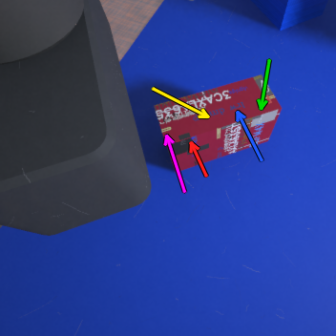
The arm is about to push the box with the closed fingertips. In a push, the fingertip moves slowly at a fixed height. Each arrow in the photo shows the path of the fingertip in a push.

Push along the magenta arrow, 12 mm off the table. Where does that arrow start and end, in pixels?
From (184, 191) to (166, 135)

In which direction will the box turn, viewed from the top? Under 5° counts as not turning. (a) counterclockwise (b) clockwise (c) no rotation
b
